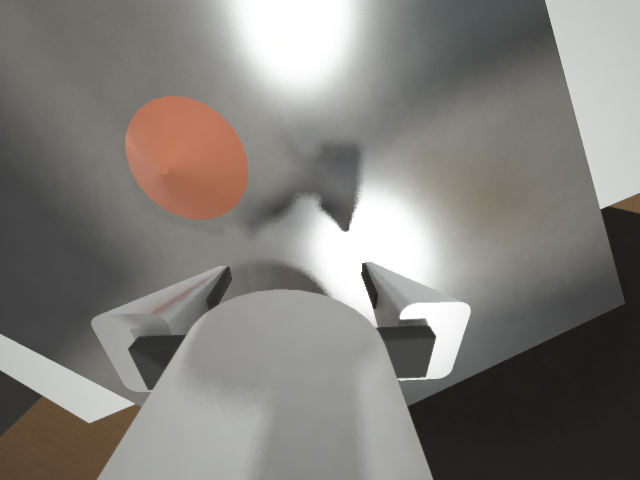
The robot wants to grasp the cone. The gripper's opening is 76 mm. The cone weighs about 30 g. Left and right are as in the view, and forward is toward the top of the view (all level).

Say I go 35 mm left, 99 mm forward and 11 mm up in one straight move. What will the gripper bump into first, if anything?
Nothing
